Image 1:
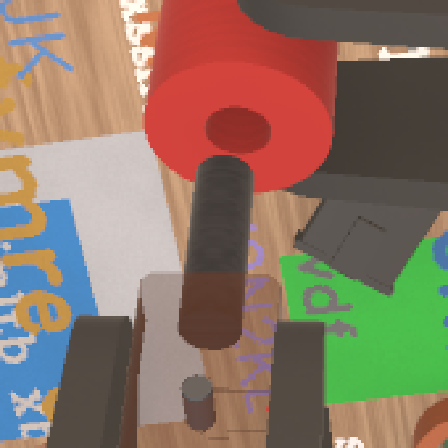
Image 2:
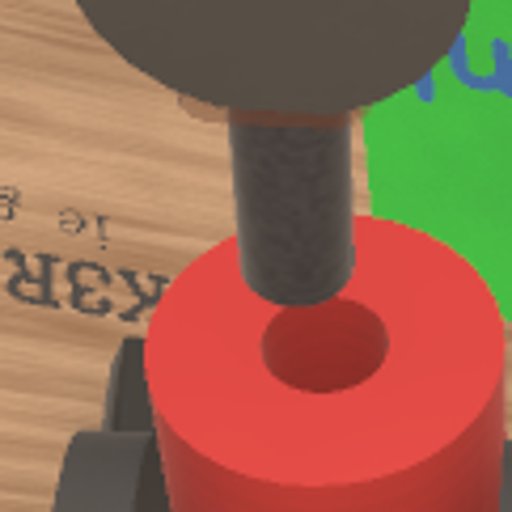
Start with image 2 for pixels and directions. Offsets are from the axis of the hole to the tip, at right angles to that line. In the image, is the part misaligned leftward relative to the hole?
Yes
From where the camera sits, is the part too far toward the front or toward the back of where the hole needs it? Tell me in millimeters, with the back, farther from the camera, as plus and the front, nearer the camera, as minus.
+1.1 mm
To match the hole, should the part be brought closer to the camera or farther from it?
Closer
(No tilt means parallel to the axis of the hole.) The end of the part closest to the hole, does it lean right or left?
It leans left.
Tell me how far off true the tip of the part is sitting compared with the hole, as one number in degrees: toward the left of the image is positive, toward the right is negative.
2°
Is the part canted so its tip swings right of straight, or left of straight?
Left
